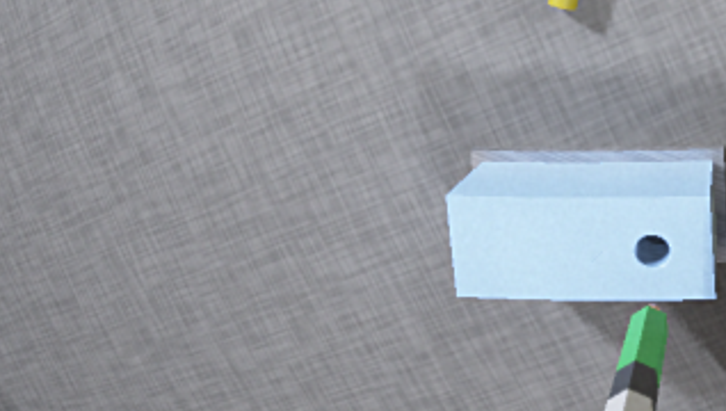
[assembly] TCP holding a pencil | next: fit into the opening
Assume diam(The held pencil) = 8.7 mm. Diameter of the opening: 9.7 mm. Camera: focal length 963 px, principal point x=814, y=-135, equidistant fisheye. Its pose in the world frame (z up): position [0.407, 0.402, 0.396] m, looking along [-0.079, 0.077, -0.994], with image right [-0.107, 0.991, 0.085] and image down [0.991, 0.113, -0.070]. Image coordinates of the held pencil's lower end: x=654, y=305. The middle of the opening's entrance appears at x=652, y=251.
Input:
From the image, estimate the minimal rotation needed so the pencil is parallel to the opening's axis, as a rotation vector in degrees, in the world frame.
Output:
[0, 5, 0]

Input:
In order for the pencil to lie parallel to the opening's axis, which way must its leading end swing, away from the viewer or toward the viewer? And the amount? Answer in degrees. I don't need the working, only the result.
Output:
5° toward

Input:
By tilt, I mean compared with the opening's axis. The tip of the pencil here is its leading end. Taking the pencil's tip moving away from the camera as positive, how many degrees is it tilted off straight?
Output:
5°

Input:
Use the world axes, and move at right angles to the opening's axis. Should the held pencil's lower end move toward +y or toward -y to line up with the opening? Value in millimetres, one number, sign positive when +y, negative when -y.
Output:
-3

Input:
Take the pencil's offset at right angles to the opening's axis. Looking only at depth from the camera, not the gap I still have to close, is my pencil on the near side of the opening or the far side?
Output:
It's on the near side.

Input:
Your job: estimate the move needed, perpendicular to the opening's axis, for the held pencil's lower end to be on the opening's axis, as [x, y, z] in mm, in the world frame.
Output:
[1.0, -3.5, 0.0]

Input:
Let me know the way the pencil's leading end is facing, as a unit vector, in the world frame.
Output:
[0.08, 0.00, -1.00]
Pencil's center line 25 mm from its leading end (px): x=646, y=339
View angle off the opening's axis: 20°
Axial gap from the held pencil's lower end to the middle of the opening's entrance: 42 mm
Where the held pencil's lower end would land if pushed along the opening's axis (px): x=665, y=249
